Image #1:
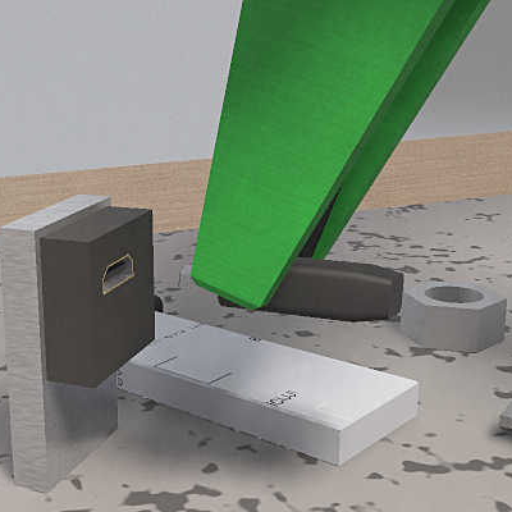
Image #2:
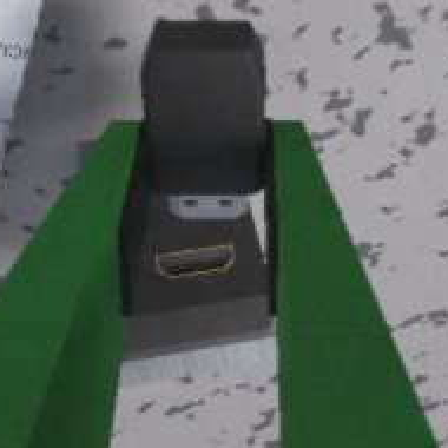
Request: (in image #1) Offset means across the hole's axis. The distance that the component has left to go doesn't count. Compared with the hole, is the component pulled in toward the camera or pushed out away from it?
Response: Pulled in
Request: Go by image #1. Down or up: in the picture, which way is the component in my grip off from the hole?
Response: up
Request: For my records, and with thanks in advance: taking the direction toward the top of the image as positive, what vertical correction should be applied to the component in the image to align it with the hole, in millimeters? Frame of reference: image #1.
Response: -1 mm
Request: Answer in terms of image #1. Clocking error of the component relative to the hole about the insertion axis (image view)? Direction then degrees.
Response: CW 12 deg
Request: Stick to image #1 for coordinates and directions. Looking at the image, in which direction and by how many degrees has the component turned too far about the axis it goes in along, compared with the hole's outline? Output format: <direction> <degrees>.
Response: clockwise 12
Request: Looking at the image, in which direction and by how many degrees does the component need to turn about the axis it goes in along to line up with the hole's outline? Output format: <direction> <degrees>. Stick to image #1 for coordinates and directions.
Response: counterclockwise 12
